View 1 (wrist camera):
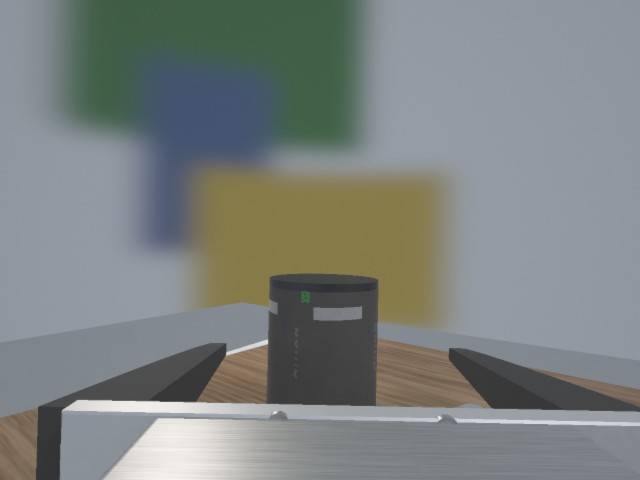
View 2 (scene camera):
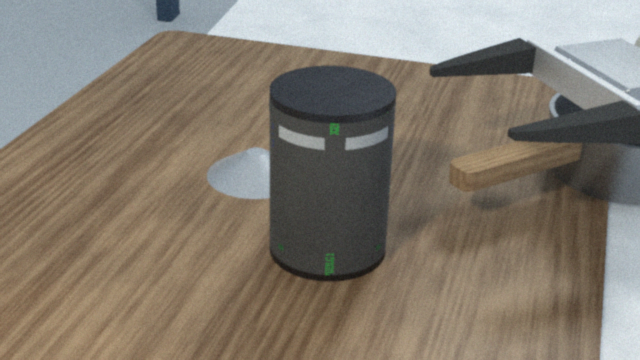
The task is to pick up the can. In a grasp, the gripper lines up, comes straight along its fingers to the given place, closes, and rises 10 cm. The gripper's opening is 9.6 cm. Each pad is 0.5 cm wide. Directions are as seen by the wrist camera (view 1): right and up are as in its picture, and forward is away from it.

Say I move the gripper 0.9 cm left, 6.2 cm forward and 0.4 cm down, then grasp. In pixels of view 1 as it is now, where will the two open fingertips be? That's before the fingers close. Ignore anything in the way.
[237, 324] and [397, 327]

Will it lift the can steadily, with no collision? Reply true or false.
false

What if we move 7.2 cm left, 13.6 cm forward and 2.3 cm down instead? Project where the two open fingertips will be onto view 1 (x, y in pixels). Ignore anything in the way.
[178, 327] and [299, 329]

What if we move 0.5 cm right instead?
[237, 348] and [459, 353]

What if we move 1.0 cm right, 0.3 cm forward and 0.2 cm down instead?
[250, 351] and [468, 356]

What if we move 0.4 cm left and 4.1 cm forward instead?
[237, 326] and [414, 330]

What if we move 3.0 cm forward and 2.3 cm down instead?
[241, 376] and [428, 380]

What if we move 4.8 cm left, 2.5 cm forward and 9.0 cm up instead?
[143, 153] and [336, 158]
